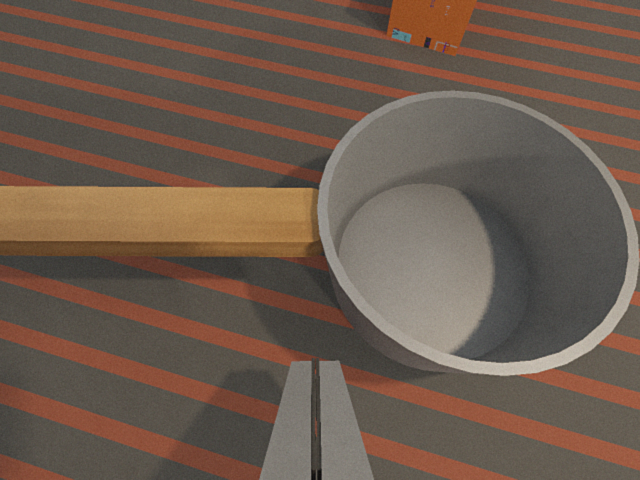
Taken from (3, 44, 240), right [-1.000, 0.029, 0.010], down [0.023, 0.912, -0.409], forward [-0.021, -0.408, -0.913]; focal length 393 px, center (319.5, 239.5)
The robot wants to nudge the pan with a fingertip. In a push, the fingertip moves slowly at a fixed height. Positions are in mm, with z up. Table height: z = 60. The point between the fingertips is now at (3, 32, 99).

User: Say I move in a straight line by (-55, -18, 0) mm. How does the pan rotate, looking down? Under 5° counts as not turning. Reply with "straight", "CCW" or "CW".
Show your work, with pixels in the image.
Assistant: The push goes from (315, 375) to (466, 319).
In the image, it goes mostly right.
The center of mass is at (422, 247). Projected to the push's height, it's at (431, 232).
The push's line passes below the center of mass.
Pushing right, below the center of mass, turns it counterclockwise.
Answer: CCW
